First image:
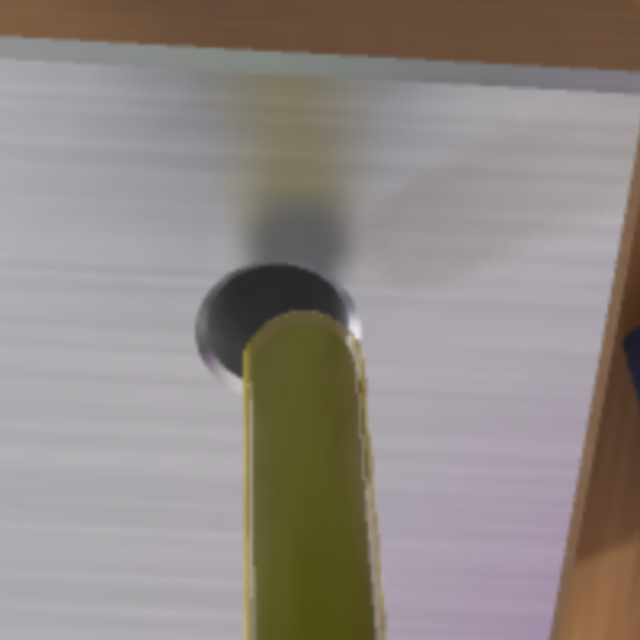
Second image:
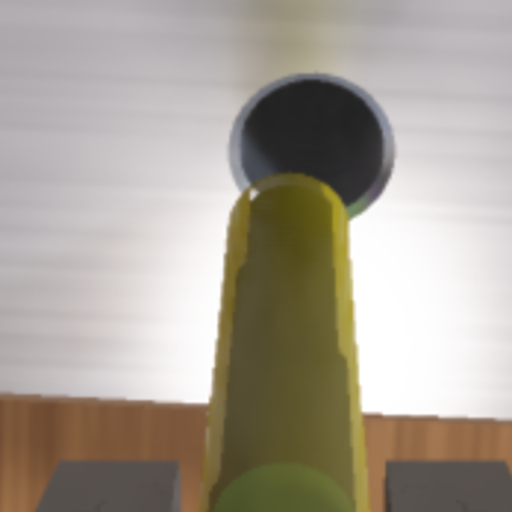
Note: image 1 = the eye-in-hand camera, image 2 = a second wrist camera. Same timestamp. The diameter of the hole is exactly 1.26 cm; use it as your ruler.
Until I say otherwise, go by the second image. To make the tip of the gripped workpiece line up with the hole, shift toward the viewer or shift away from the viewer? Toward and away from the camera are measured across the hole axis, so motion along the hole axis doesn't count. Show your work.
The second image: tip at (288, 227), hole at (311, 152)
The first image: tip at (303, 356), hole at (277, 332)
Let g be the gap along the axis, d the offset away from the second image's camera, and s the offset to the right in the second image
s ≈ -2.0 mm
In the second image it looks 6.1 mm out along the axis: 0.35 g + 0.93 d + 0.02 s = 6.1
In the first image it looks 2.1 mm out along the axis: 0.52 g - 0.86 d - 0.02 s = 2.1
Solving: g = 9.2 mm, d = 3.2 mm
So: Toward
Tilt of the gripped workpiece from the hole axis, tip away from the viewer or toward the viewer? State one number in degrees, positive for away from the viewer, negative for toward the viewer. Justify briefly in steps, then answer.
Tip at (288, 227)
30 mm back along its center line: (286, 381)
If it were straight, that would be at (287, 401)
The difference has a component of 20.0 px toward the viewer
At about 13.43 px/mm, that's 20.0 / 13.43 = 1.5 mm
Its back end leans asin(1.5 / 30) = 3° that way, so its tip points away from the viewer
So: 3
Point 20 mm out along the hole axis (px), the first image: (280, 461)
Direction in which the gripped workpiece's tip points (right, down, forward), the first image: [0.00, -0.60, 0.80]
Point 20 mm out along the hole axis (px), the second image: (313, 245)
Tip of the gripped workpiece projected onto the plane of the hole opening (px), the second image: (288, 186)
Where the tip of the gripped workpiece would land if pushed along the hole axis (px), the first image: (300, 301)
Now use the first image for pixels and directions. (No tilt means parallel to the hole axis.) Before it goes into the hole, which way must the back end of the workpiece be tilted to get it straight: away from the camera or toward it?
The back end must be tilted 3° toward the camera.
